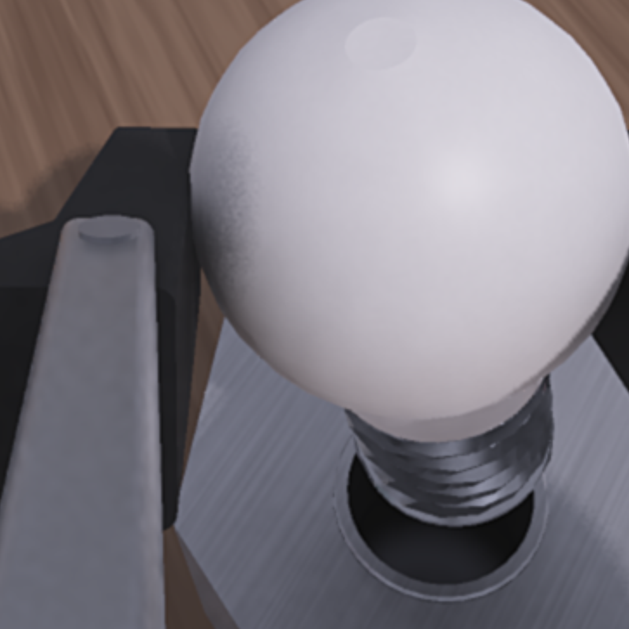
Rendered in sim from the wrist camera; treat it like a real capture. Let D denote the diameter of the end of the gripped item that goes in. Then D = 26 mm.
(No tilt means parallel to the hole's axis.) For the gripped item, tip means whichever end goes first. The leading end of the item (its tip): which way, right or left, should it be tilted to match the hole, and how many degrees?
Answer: Left, 7°
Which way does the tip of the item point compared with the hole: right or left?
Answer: Right
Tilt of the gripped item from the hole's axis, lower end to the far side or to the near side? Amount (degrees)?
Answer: far side, 2 degrees
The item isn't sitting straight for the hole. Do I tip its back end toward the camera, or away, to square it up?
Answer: Away
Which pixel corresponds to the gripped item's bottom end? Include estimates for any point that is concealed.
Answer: [453, 433]
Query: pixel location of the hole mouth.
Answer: [439, 489]
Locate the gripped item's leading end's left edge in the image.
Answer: [365, 426]
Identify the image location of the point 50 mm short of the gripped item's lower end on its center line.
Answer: [412, 212]
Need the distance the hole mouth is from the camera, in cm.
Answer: 17.4 cm
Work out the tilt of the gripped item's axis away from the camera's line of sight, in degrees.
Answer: 25 degrees
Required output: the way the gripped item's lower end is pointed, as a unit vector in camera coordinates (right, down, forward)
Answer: [0.18, 0.64, 0.75]
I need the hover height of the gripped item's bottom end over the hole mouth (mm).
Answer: 19 mm
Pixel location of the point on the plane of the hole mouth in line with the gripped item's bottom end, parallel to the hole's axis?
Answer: [447, 491]
